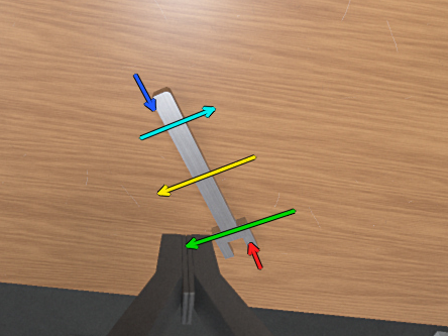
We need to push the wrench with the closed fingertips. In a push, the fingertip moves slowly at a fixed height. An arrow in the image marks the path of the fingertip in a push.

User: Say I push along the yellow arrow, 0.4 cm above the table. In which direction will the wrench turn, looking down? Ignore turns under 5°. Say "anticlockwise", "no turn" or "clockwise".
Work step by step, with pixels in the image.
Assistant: The push goes from (254, 157) to (159, 193).
In the image, it goes mostly left.
The center of mass is at (209, 187).
The push's line passes above the center of mass.
Pushing left, above the center of mass, turns it counterclockwise.
Answer: anticlockwise
